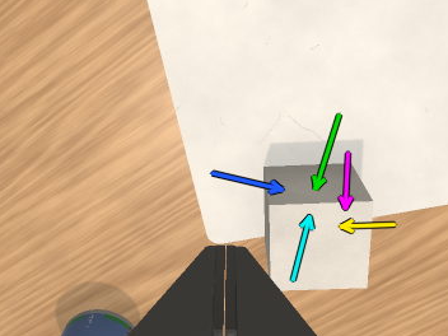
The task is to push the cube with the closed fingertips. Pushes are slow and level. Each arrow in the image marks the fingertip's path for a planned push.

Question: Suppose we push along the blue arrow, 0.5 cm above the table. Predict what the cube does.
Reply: It slides, and turns clockwise by about 15° (seen from above).
